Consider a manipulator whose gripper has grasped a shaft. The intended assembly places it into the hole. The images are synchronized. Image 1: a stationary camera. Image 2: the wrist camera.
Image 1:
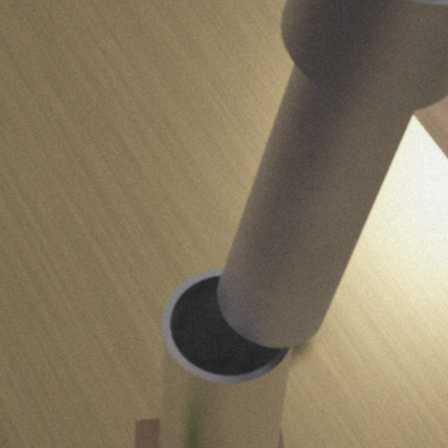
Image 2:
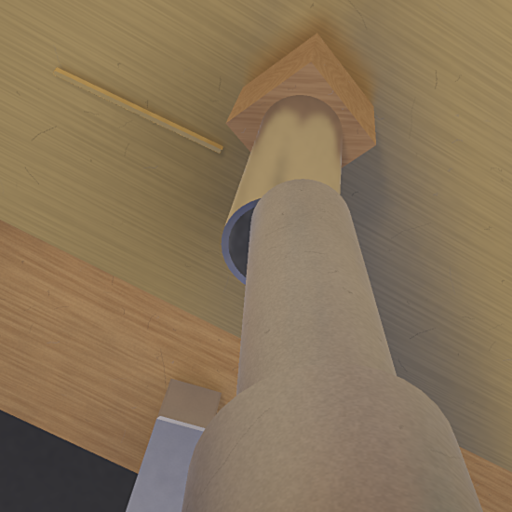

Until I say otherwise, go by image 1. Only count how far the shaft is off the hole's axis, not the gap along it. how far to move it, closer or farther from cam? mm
closer, 4.7 mm
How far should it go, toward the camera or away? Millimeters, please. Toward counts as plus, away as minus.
+4.7 mm
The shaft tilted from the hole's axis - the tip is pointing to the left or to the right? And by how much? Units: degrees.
left, 9 degrees
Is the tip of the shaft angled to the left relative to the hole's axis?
yes
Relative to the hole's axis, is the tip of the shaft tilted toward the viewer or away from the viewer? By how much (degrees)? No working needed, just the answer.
toward, 4 degrees
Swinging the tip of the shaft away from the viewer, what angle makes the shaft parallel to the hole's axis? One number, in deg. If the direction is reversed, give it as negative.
4
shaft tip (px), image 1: (271, 300)
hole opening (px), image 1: (228, 324)
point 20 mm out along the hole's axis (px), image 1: (232, 270)
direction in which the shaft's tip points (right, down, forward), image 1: [-0.21, 0.68, 0.70]
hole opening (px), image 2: (279, 247)
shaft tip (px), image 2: (301, 226)
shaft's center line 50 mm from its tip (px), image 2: (313, 350)
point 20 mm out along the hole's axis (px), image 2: (269, 298)
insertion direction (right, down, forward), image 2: [0.01, -0.40, 0.92]
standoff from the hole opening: 3.3 mm
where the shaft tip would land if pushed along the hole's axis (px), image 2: (302, 219)
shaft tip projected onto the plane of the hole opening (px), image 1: (270, 309)
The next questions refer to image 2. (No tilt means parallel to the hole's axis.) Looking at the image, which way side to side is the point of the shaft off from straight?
Left
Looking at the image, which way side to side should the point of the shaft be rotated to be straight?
Right
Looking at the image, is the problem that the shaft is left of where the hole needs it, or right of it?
It's right of it.
